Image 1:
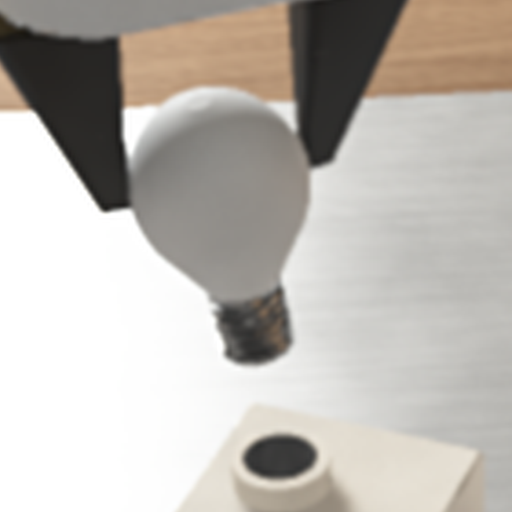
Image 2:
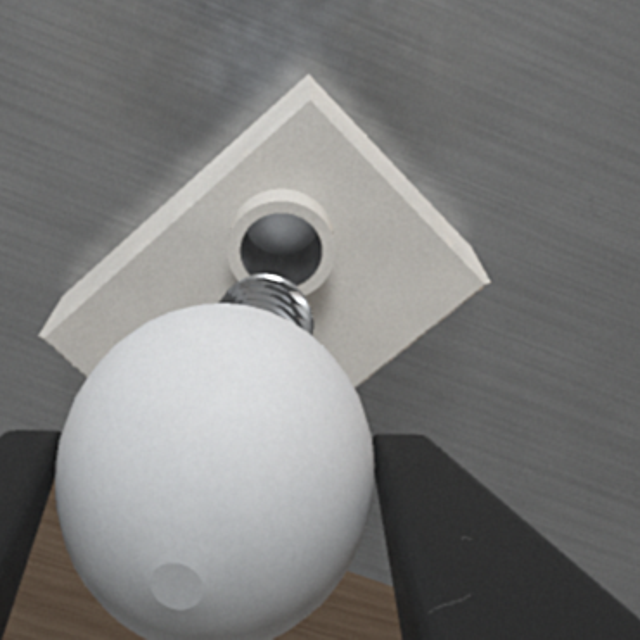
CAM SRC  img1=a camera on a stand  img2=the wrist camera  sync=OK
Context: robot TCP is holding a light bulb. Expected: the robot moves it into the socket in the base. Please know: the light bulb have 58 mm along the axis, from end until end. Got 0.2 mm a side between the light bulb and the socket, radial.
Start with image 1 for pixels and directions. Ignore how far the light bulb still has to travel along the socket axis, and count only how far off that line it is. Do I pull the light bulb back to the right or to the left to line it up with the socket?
right
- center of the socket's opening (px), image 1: (280, 456)
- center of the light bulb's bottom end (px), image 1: (258, 345)
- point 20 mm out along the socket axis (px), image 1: (273, 382)
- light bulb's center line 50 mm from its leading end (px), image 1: (206, 137)
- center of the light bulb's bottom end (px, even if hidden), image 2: (265, 317)
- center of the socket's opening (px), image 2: (281, 251)
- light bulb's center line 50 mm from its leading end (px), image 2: (195, 529)
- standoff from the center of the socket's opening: 29.5 mm
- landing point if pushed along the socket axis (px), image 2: (270, 246)
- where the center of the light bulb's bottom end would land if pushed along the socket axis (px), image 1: (268, 456)
